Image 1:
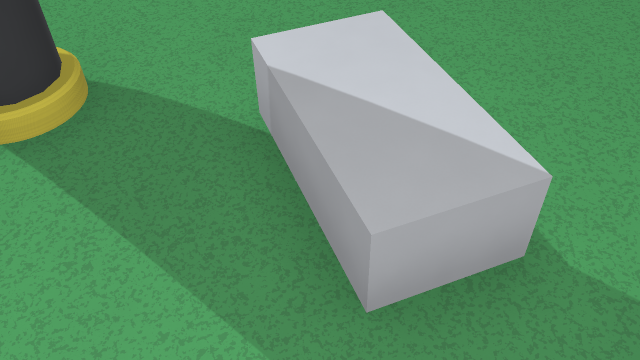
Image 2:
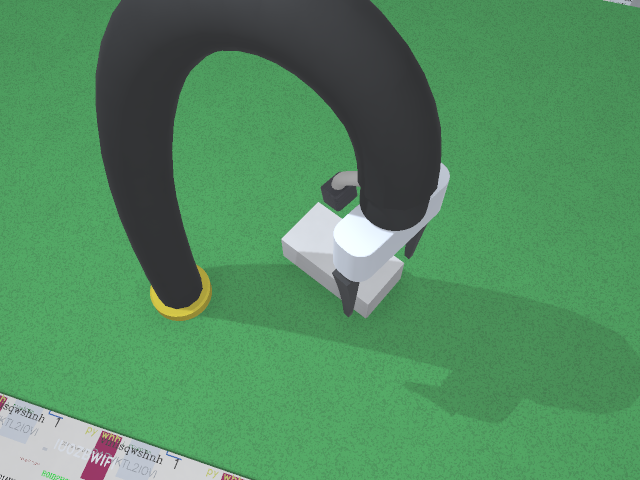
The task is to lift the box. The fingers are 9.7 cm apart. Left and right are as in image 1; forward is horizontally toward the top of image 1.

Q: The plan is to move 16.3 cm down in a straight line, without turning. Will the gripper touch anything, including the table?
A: No.
